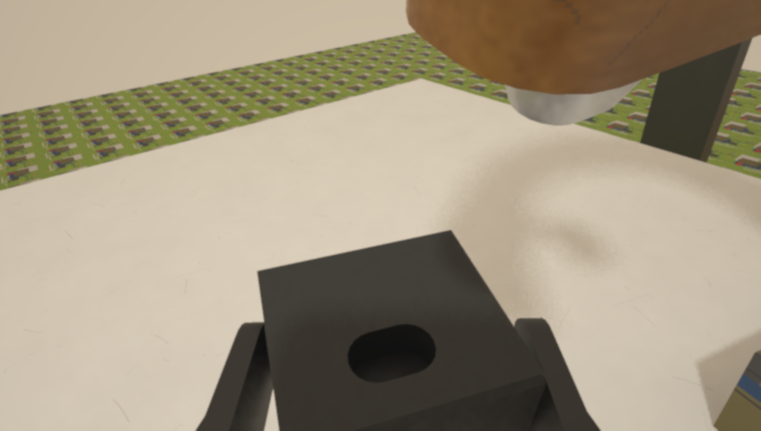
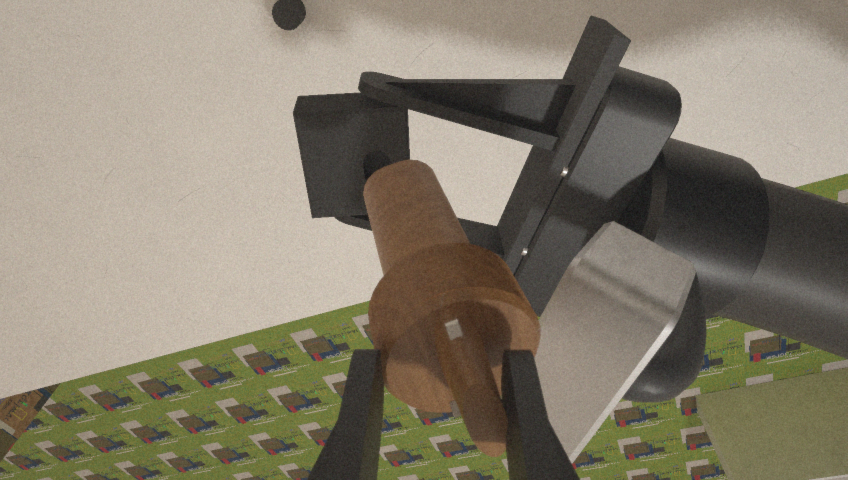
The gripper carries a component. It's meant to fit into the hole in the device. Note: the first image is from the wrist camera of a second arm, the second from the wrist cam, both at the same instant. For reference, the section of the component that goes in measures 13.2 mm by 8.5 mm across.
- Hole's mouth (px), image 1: (392, 351)
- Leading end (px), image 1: (562, 97)
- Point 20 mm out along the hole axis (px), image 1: (393, 256)
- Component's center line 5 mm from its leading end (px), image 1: (582, 42)
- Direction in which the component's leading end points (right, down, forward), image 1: [-0.03, 0.68, 0.73]
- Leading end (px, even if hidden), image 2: (403, 199)
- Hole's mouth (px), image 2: (377, 169)
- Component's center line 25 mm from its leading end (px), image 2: (425, 258)
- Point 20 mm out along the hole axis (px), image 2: (378, 200)
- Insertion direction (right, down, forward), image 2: [-0.09, -0.59, 0.81]
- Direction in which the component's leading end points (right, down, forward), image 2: [-0.22, -0.58, 0.79]
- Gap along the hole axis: 42.1 mm
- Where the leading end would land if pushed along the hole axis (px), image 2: (395, 131)
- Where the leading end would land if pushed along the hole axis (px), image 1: (491, 367)

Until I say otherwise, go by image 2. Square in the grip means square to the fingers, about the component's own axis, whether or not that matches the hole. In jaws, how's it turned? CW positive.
-14°

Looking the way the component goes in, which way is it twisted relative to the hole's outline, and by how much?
Counterclockwise, 14°

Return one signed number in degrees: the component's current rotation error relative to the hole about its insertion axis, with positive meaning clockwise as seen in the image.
-14

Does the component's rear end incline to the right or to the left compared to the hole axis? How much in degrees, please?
7° right

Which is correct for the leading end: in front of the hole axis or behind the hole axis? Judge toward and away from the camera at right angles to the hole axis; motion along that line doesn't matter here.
In front

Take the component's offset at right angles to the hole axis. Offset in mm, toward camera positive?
13.0 mm

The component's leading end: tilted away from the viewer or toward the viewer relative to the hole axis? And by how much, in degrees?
0°

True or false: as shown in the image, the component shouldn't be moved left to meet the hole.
False
